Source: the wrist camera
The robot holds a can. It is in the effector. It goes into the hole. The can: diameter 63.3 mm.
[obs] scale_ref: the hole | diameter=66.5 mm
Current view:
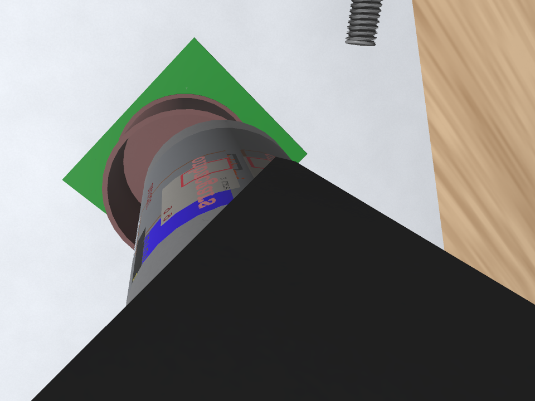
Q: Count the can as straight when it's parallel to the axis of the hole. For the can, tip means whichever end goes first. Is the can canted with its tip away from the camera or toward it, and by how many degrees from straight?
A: Tip toward the camera, 5°
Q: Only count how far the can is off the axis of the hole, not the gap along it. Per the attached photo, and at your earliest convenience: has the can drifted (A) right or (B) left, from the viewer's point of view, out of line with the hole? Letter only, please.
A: A
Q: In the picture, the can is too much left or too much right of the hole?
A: Too much right
